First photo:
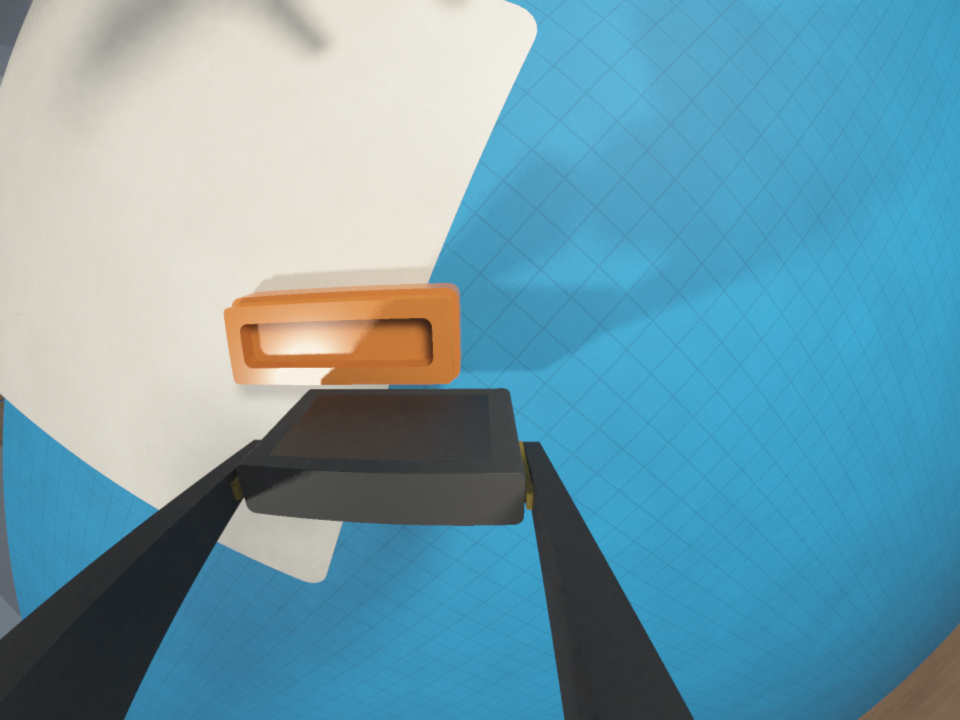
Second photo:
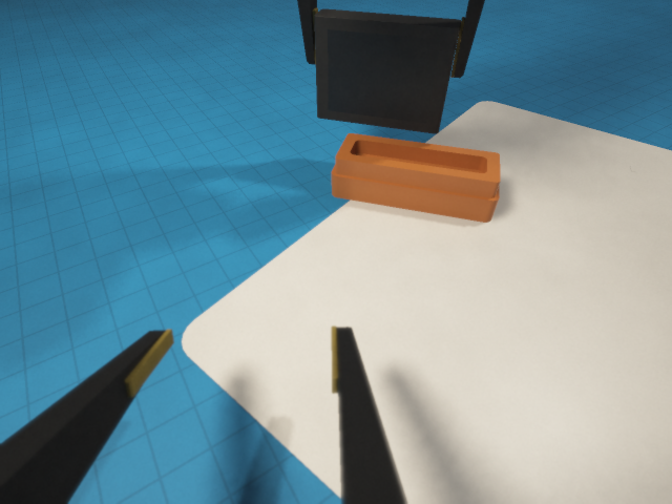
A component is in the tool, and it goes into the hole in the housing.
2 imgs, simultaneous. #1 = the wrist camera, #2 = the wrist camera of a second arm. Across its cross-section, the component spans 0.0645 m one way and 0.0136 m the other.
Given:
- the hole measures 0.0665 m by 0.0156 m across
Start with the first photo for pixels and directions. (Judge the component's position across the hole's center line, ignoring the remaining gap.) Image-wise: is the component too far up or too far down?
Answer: Too far down
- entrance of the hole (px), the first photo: (330, 344)
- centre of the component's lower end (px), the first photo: (405, 409)
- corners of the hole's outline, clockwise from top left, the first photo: (238, 324), (431, 317), (433, 366), (245, 368)
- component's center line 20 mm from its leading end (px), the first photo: (394, 439)
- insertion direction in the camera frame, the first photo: [-0.01, -0.29, 0.96]
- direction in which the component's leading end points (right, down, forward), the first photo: [0.00, -0.30, 0.96]
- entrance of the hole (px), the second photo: (417, 155)
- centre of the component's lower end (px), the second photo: (377, 120)
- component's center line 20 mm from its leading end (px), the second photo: (381, 81)
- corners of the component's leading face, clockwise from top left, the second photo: (323, 107), (440, 122), (438, 134), (316, 118)
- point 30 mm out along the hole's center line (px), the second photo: (427, 95)
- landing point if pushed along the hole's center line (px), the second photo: (377, 131)
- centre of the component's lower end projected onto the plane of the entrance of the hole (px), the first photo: (408, 401)
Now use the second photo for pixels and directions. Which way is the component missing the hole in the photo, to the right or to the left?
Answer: It's missing it to the left.
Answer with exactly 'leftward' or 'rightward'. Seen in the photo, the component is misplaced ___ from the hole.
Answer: leftward
